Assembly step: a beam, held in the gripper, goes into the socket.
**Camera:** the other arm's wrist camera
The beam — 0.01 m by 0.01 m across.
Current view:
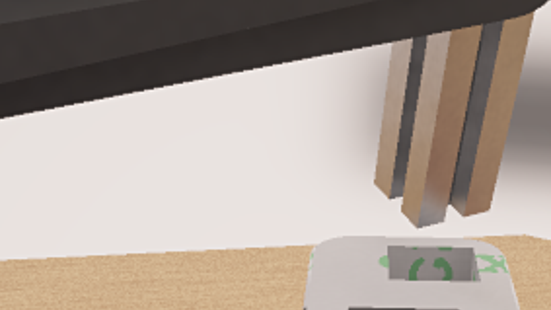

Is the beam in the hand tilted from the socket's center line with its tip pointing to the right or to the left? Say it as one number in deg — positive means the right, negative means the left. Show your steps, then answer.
Tip at [431, 197]
10 mm back along its center line: [444, 120]
If it were straight, that would be at [436, 111]
The difference has a component of 9.0 px to the right
At about 8.95 px/mm, that's 9.0 / 8.95 = 1.0 mm
Its tail end leans asin(1.0 / 10) = 6° that way, so its tip points to the left
=> -6

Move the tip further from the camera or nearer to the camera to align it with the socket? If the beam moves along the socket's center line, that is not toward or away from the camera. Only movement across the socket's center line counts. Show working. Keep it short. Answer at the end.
Tip at [431, 197], socket at [432, 263]
Gap along the axis ≈ 6.3 mm
Pushed straight in, it lands at [428, 247]
Its miss has a component of 15.4 px further from the camera
Scale that way ≈ 3.16 px/mm
Offset = 15.4 / 3.16 = 4.9 mm
=> Nearer

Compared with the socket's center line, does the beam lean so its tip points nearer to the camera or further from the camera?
Further

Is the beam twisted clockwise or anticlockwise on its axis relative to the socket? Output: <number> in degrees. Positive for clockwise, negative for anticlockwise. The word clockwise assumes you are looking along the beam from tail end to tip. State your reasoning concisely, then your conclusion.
Across its tip, its midline runs from [394, 205] to [466, 189]
Matched to the socket, that would run from [389, 193] to [473, 201]
So it's rolled about 31° anticlockwise
=> -31

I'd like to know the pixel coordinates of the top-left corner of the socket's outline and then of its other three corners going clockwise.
[387, 245], [473, 247], [481, 281], [388, 279]
